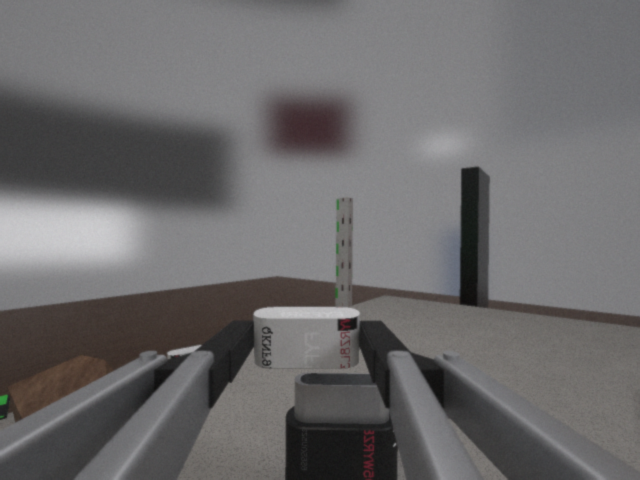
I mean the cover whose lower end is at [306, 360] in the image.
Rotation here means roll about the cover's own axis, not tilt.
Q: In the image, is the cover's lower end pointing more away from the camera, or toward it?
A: away
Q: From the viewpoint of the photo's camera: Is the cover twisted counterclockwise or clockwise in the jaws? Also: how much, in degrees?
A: 0 degrees
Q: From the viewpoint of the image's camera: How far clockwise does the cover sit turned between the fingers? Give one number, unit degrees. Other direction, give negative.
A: 0
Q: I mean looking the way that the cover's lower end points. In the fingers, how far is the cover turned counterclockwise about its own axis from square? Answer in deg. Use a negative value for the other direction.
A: 0
